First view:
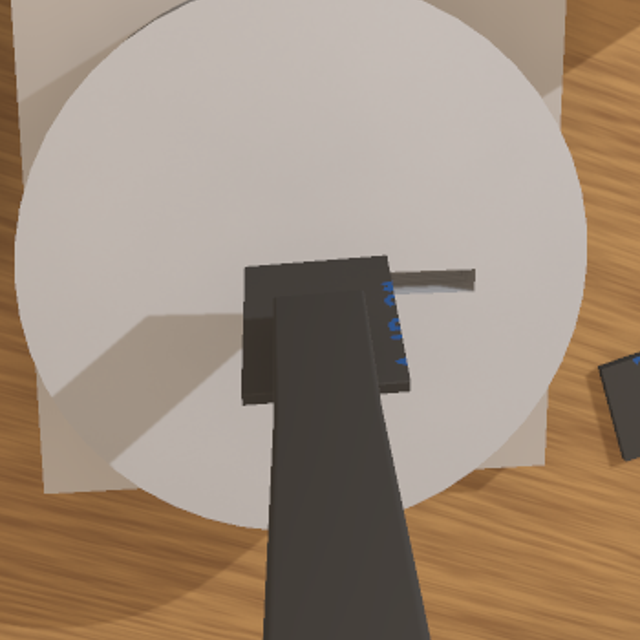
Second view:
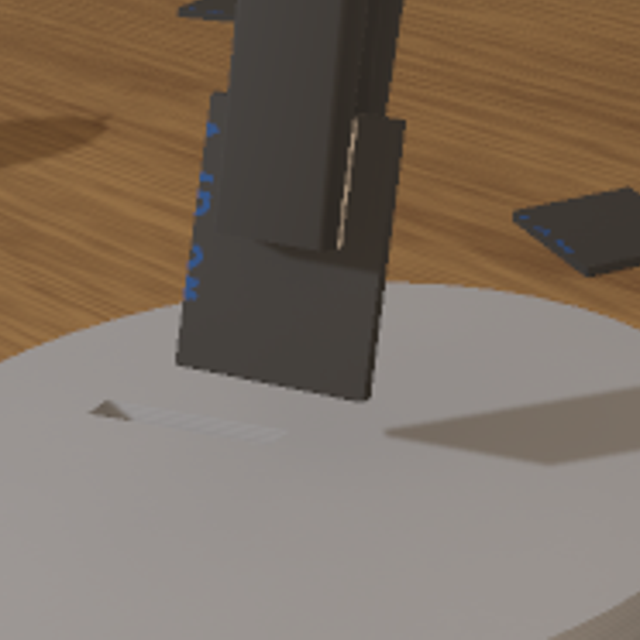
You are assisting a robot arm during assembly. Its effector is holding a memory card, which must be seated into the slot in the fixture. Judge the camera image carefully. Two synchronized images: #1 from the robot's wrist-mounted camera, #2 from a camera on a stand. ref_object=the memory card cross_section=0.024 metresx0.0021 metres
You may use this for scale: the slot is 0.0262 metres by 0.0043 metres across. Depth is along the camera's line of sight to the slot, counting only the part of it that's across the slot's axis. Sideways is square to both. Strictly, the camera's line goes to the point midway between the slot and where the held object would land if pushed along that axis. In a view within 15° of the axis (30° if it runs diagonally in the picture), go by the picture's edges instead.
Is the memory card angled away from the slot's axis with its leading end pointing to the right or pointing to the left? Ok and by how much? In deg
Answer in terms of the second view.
Left, 12 degrees

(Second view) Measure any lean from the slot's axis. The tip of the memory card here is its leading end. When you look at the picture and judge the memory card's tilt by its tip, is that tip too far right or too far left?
The tip is too far left.

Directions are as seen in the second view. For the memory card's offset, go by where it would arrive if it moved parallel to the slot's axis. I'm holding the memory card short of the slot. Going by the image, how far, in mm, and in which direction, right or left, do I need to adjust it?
10 mm, left

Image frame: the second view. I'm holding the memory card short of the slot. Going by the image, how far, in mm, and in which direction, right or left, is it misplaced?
10 mm, right

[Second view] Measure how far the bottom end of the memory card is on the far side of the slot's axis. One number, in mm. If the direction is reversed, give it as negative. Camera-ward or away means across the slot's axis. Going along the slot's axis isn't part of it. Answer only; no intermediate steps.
-16

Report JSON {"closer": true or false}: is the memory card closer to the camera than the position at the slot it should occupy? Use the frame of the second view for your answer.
{"closer": true}

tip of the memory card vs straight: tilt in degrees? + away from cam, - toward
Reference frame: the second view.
-13°

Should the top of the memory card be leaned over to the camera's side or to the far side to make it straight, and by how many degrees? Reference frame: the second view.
To the camera's side, 13 degrees.

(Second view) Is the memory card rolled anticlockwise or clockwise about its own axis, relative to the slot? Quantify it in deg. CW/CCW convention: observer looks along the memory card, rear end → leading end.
Anticlockwise, 5 degrees

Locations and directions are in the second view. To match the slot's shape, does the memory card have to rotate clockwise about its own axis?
Yes
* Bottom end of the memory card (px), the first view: (316, 265)
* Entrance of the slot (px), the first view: (404, 282)
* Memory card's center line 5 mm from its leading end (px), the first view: (317, 282)
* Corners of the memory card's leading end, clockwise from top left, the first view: (244, 266), (386, 254), (387, 264), (245, 276)
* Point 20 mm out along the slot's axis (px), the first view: (427, 320)
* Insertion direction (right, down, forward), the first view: [-0.11, -0.21, 0.97]
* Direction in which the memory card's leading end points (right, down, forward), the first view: [-0.06, -0.50, 0.87]
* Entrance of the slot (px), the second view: (186, 421)
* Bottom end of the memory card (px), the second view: (271, 383)
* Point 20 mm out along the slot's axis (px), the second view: (173, 267)
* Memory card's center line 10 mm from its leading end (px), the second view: (282, 295)
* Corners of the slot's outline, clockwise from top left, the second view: (87, 413), (108, 399), (288, 430), (270, 445)
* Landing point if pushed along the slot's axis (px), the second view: (278, 470)
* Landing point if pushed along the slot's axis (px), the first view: (310, 247)
